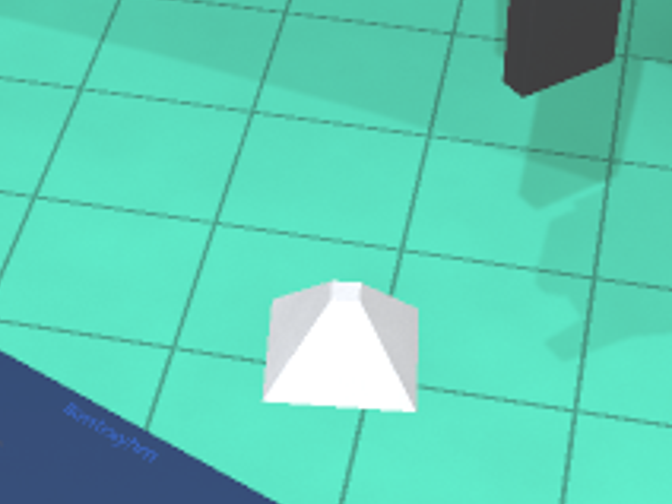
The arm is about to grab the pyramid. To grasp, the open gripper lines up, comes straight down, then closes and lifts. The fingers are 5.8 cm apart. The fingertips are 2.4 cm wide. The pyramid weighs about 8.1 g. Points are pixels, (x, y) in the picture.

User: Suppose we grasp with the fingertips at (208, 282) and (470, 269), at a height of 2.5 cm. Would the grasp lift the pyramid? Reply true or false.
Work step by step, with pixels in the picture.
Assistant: Way in: clear.
Between the pads: nothing. They close 0.6 cm short of it.
Answer: false
